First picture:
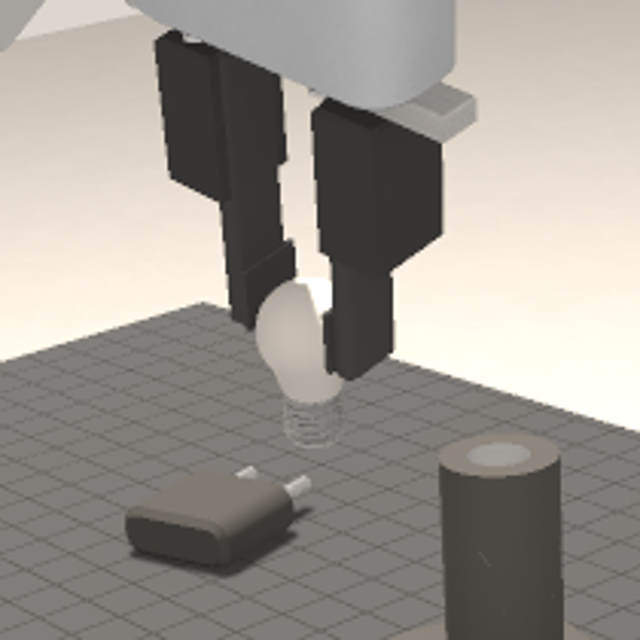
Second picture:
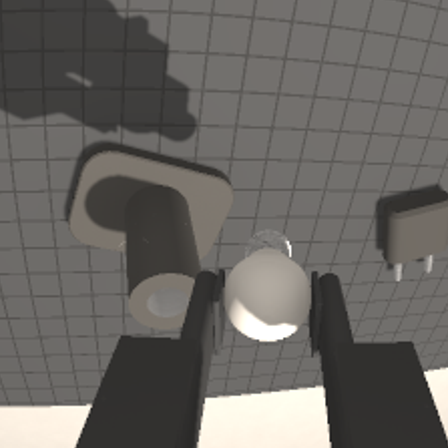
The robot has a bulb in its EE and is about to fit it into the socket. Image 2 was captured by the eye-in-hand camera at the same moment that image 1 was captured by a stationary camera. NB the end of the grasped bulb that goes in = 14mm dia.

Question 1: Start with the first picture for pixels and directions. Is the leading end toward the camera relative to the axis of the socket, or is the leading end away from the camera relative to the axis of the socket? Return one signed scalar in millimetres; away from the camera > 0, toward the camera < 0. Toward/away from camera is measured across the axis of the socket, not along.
4

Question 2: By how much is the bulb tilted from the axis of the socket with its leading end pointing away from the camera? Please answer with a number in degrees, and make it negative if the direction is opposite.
21

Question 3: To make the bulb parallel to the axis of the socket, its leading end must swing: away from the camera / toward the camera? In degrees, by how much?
21 degrees toward
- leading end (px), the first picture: [314, 430]
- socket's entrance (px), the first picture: [498, 454]
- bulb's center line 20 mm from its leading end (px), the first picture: [310, 362]
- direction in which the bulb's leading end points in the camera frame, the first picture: [0.10, 0.72, 0.69]
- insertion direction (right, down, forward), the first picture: [0.09, 0.92, 0.39]
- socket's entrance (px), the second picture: [168, 302]
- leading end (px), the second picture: [268, 249]
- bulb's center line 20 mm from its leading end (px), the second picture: [267, 280]
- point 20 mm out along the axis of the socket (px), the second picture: [174, 347]
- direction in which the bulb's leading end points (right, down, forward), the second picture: [0.01, -0.42, 0.91]
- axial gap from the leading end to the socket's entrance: 7 mm
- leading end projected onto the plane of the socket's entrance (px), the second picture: [263, 235]
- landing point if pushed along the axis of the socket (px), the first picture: [316, 459]
